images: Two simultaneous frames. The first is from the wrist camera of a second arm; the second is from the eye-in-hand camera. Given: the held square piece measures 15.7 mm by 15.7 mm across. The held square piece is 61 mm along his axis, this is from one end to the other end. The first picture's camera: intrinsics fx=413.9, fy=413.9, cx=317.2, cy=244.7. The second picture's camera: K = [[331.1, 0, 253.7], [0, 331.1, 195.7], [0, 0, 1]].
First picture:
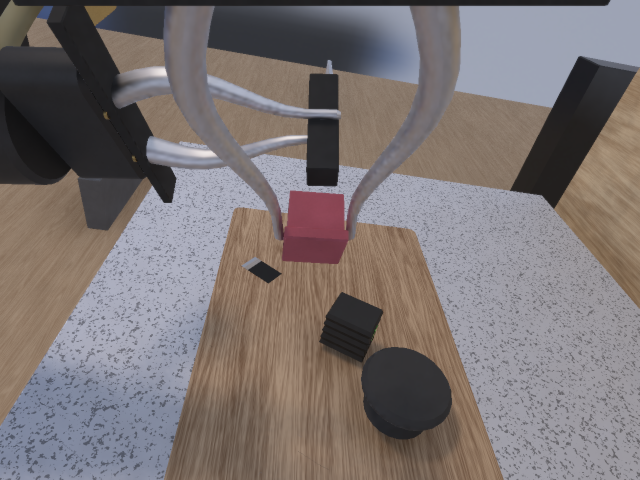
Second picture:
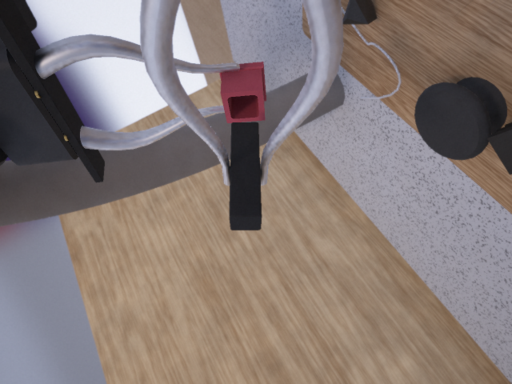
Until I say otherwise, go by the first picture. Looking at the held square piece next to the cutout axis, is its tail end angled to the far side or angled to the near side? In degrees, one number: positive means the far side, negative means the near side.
0
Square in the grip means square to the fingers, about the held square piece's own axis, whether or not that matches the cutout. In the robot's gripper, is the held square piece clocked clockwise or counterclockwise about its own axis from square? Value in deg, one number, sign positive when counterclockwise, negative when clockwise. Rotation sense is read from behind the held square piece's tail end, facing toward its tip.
0
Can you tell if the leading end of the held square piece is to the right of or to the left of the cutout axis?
Right
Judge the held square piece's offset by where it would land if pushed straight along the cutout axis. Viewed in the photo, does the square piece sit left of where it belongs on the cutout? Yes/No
No
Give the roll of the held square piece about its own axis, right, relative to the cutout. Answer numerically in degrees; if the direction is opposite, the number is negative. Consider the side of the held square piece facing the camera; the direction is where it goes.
-6
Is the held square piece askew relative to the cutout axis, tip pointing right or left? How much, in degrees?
0 deg
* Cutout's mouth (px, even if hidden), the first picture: (314, 205)
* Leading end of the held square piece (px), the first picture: (322, 178)
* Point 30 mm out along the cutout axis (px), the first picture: (315, 153)
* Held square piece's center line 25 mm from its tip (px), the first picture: (322, 137)
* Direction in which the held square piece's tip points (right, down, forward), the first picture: [-0.02, 0.91, -0.41]
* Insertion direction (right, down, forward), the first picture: [-0.02, 0.91, -0.41]
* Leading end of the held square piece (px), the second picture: (245, 131)
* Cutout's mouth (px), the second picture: (243, 107)
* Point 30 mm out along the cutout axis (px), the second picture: (244, 145)
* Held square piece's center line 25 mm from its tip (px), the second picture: (245, 165)
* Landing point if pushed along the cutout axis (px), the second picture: (244, 111)
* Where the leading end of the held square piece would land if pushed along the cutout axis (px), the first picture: (321, 206)
